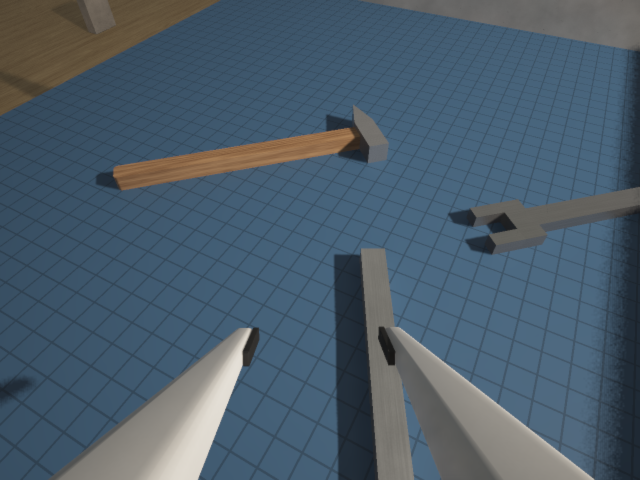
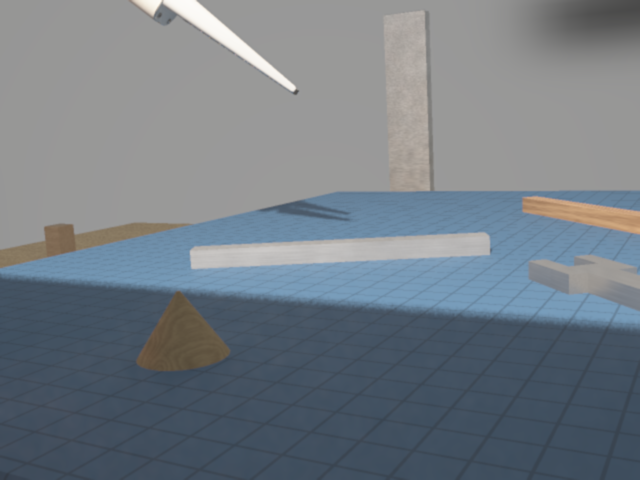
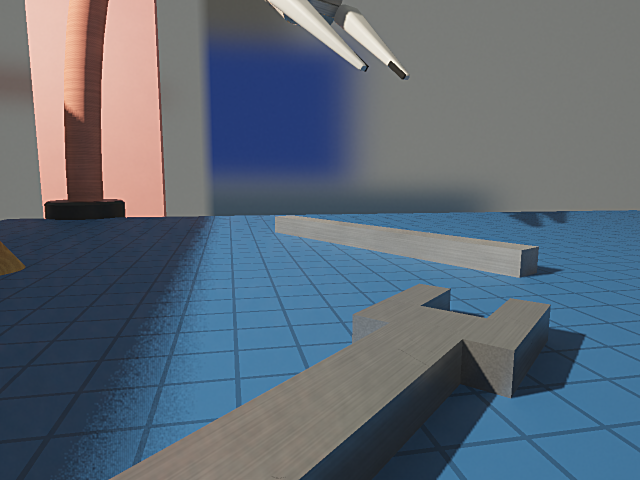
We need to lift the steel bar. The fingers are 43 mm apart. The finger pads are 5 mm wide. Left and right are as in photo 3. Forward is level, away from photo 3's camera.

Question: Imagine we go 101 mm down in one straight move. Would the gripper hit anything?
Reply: No
